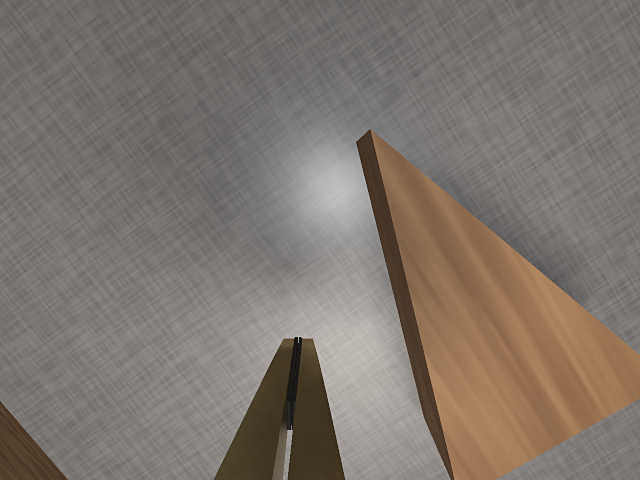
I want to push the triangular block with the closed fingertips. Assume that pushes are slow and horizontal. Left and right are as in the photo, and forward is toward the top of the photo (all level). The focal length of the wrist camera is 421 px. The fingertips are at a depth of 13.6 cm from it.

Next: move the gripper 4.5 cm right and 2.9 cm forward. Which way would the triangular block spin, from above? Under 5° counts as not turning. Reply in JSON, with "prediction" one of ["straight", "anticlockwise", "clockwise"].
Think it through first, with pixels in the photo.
The push goes from [298, 348] to [442, 260].
In the photo, it goes mostly right.
The center of mass is at [475, 319]. Projected to the push's height, it's at [486, 329].
The push's line passes above the center of mass.
Pushing right, above the center of mass, turns it clockwise.
Answer: {"prediction": "clockwise"}

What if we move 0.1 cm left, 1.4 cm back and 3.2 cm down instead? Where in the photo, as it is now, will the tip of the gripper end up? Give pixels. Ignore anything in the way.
[300, 349]

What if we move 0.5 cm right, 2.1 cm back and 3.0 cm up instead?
[312, 471]
